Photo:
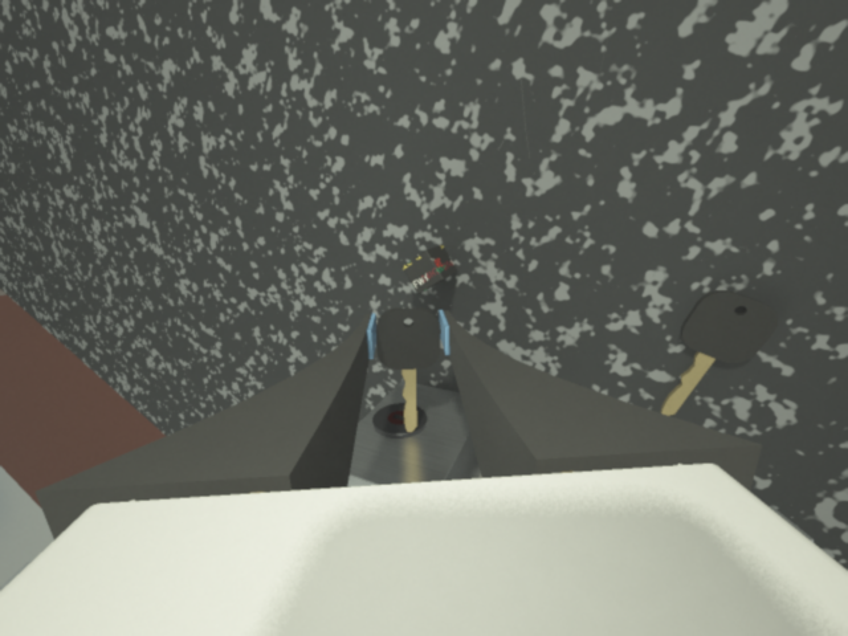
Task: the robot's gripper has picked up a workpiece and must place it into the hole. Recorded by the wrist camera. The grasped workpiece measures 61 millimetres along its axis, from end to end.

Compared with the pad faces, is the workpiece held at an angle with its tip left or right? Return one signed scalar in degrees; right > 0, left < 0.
-2
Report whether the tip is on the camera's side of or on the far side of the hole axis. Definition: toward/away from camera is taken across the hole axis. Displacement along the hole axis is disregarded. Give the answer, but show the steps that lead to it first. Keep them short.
Tip at (409, 430), hole at (399, 417)
Gap along the axis ≈ 0.2 mm
Pushed straight in, it lands at (409, 430)
Its miss has a component of 13.7 px towards the camera
Scale that way ≈ 1.2 px/mm
Offset = 13.7 / 1.2 = 11.4 mm
Final answer: camera's side
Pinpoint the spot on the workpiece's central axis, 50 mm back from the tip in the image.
(408, 333)
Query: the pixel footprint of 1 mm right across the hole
2.0
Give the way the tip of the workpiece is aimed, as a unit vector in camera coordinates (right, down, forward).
[-0.01, 0.93, 0.36]
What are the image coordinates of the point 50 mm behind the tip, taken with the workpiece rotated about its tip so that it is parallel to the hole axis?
(406, 332)
